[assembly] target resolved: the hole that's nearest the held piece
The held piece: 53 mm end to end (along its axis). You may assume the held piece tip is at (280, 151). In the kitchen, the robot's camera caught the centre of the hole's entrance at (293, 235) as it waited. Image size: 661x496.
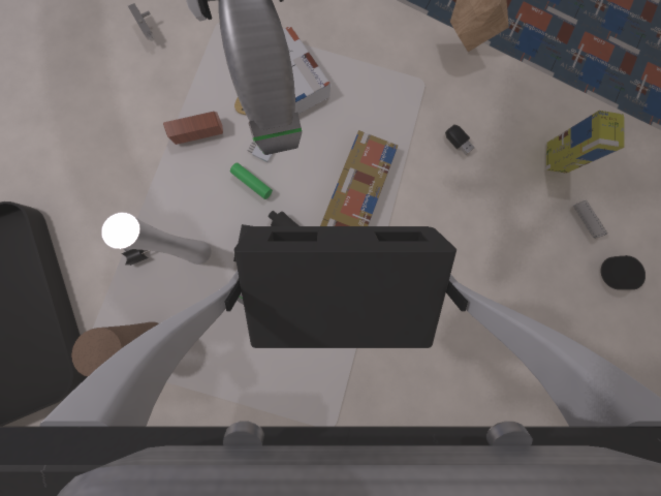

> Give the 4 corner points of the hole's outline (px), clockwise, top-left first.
(272, 231), (317, 231), (316, 240), (268, 240)

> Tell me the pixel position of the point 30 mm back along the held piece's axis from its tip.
(253, 39)

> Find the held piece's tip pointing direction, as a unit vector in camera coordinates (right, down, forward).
[0.18, 0.88, 0.44]

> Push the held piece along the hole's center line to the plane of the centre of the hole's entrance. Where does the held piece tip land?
(286, 230)

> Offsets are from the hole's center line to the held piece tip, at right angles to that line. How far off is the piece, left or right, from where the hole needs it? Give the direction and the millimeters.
2.5 mm left

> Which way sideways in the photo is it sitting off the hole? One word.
left

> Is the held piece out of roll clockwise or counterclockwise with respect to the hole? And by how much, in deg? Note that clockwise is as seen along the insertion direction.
counterclockwise, 18 deg

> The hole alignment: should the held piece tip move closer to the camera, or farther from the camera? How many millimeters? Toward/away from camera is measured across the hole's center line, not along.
closer, 6.1 mm

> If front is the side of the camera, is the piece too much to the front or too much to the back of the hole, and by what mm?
Too much to the back, 6.1 mm.

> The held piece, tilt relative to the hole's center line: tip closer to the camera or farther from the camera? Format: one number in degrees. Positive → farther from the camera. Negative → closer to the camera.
-2

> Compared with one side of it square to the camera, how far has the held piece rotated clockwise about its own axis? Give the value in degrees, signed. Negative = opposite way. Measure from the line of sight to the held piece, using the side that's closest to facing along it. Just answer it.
-8
